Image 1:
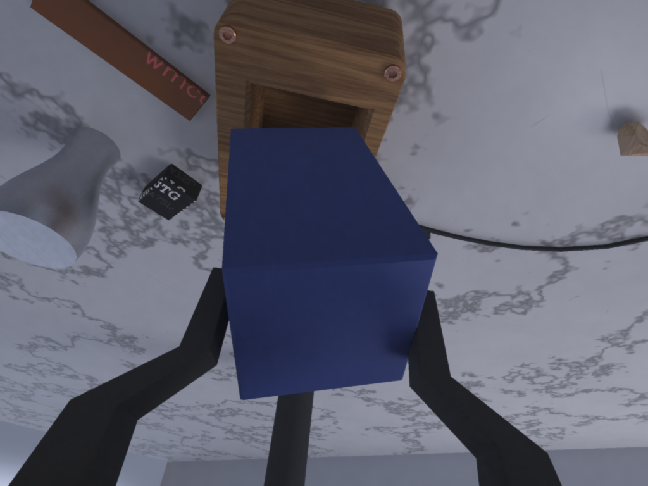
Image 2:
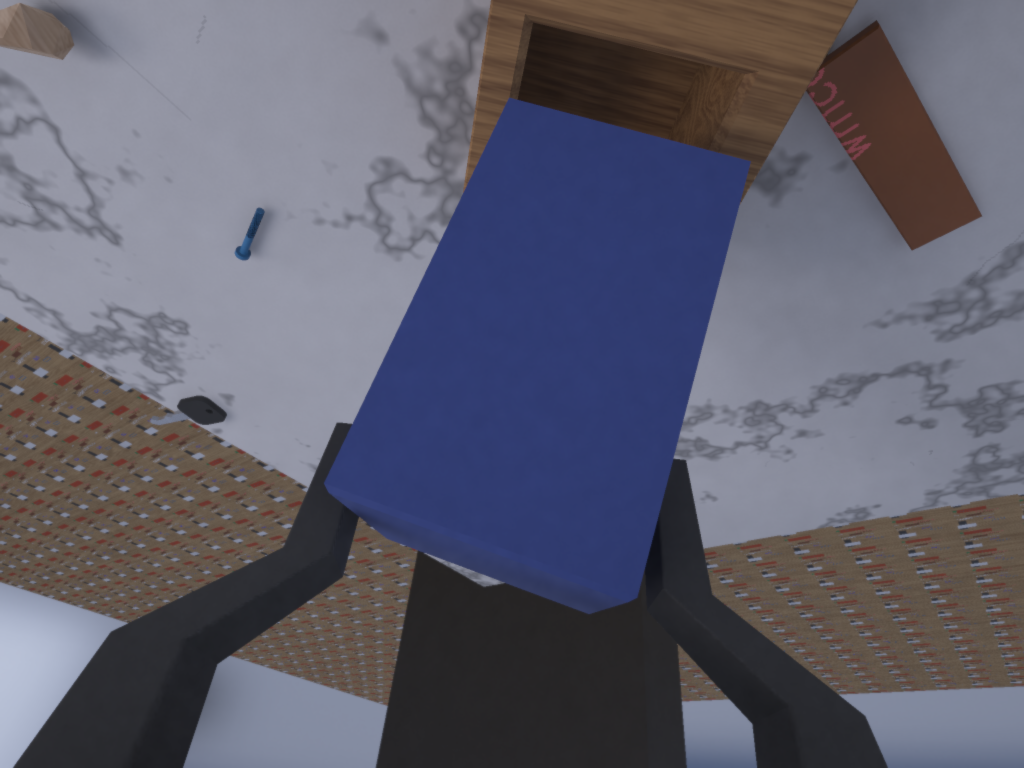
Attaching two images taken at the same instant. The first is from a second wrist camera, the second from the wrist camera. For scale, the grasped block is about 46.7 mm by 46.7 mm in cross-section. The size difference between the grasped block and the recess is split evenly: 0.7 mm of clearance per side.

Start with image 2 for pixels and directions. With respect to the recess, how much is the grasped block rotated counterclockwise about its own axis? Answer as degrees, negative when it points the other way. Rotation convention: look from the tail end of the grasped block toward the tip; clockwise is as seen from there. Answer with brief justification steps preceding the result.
Across its tip, its midline runs from x=514, y=179 to x=708, y=234
Matched to the recess, that would run from x=515, y=171 to x=704, y=242
So it's rolled about 7° counterclockwise
=> 7
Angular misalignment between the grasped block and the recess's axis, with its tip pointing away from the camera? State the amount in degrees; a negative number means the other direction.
-13
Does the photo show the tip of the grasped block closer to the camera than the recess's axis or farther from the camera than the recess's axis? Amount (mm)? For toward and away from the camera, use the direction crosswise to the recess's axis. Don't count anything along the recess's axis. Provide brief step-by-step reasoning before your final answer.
Image 2: tip at x=609, y=206, recess at x=607, y=152
Image 1: tip at x=294, y=182, recess at x=301, y=146
Let g be the gap along the axis, d the offset away from image 2's camera, and s the offset to the right in image 2
s ≈ 0.4 mm
In image 2 it looks 11.3 mm out along the axis: 0.51 g + 0.86 d = 11.3
In image 1 it looks 14.9 mm out along the axis: 0.62 g - 0.74 d + 0.26 s = 14.9
Solving: g = 23.2 mm, d = -0.6 mm
=> Closer, 0.6 mm
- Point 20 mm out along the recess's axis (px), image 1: x=295, y=176
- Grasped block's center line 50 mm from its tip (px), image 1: x=311, y=257
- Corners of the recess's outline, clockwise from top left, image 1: x=250, y=85, x=368, y=111, x=342, y=194, x=246, y=175
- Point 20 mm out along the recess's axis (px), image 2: x=607, y=200
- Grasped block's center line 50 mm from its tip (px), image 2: x=537, y=404
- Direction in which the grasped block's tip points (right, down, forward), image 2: [0.33, -0.87, 0.36]
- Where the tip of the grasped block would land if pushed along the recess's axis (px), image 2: x=608, y=150
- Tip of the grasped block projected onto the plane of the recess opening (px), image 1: x=301, y=147
